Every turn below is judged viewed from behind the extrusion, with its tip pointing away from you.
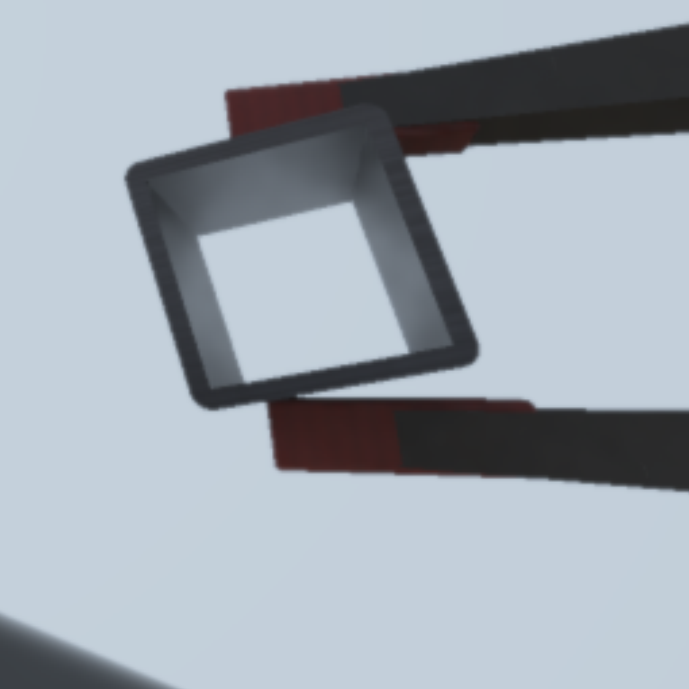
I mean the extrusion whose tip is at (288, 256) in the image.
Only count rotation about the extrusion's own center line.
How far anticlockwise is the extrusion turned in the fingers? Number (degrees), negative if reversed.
-10
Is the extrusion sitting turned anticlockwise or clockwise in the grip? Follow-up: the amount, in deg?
10° clockwise
